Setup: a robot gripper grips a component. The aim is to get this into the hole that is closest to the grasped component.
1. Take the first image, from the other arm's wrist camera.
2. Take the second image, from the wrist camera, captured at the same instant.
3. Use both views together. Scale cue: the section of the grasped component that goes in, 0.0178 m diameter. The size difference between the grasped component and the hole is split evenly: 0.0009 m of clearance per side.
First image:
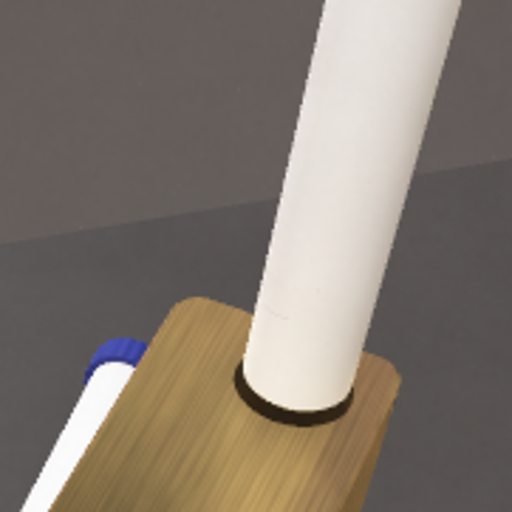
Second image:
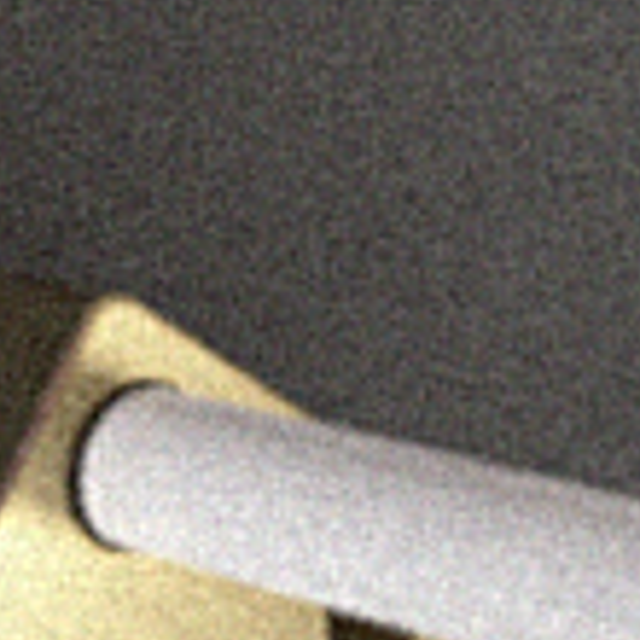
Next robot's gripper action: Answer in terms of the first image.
It's lined up and straight, so slide it straight in.
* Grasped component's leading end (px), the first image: (296, 378)
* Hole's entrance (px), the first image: (293, 385)
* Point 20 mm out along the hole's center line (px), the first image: (319, 286)
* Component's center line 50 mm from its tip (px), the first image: (365, 108)
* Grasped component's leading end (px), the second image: (142, 465)
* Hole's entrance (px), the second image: (138, 465)
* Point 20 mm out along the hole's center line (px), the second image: (273, 501)
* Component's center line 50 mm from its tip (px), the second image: (503, 561)
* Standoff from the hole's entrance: 1 mm
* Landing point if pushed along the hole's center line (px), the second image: (134, 463)
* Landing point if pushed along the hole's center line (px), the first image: (295, 383)
